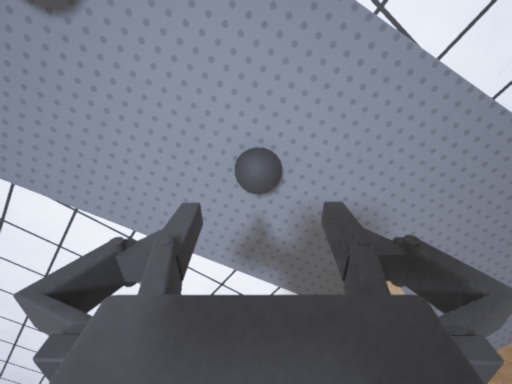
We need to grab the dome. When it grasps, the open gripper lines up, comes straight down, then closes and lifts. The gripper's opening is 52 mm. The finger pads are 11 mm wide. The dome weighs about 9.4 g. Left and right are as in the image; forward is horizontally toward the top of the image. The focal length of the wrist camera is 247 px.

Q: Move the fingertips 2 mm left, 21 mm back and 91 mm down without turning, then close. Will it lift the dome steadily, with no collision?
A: Yes

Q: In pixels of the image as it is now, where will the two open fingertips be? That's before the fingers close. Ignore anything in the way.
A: [226, 173] and [291, 172]
